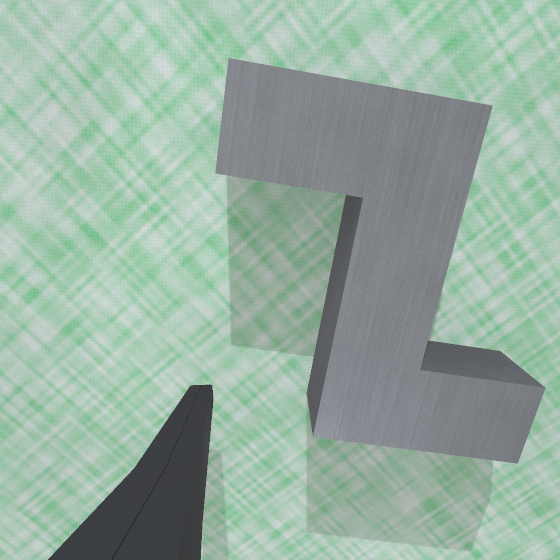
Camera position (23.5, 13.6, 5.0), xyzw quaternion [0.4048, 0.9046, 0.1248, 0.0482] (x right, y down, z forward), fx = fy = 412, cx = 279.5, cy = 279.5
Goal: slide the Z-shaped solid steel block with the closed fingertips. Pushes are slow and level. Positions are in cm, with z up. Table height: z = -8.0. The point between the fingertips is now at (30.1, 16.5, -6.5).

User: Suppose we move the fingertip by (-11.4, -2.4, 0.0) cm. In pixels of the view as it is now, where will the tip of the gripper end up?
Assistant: (414, 30)

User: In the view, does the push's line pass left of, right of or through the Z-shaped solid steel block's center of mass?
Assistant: Left of it

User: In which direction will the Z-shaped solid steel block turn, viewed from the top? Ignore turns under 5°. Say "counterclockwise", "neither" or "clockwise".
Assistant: clockwise

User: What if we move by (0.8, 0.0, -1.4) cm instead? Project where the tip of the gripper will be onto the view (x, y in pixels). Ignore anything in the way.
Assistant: (194, 385)
